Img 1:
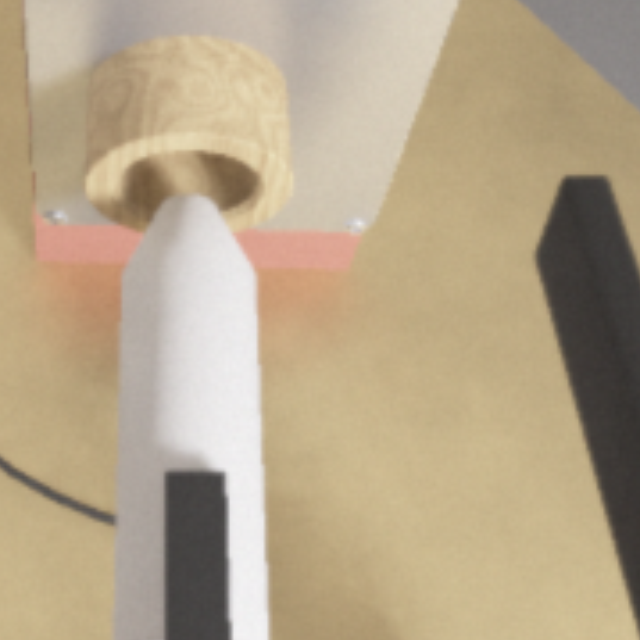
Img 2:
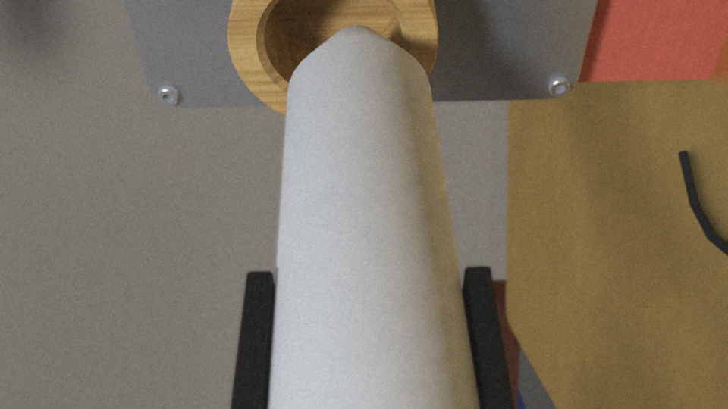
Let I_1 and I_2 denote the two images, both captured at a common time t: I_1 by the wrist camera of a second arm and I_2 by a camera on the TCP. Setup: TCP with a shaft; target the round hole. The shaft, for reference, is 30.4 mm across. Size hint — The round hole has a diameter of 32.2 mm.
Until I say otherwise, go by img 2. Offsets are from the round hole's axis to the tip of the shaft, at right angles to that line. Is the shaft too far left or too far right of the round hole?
right

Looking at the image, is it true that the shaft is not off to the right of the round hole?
No

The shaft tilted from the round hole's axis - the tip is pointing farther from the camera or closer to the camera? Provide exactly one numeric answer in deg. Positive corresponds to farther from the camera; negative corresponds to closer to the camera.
-0.2

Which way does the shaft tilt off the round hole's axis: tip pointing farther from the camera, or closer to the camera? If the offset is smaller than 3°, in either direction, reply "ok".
ok

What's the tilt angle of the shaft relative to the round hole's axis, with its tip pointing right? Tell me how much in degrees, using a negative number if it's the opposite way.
-1.1

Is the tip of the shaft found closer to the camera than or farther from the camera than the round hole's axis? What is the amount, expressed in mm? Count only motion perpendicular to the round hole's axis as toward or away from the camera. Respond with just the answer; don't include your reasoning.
closer, 0.5 mm

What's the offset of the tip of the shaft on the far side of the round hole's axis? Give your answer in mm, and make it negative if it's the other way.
-0.5
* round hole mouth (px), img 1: (188, 190)
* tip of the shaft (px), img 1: (187, 206)
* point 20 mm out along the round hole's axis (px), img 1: (189, 267)
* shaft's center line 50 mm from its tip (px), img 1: (189, 412)
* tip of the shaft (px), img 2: (356, 48)
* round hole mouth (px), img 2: (333, 46)
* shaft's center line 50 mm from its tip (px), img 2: (364, 208)
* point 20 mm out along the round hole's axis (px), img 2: (331, 101)
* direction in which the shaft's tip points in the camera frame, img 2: [-0.03, -0.73, 0.68]
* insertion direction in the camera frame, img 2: [-0.01, -0.73, 0.68]
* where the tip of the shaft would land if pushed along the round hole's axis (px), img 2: (356, 45)
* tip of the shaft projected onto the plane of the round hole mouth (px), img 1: (187, 201)
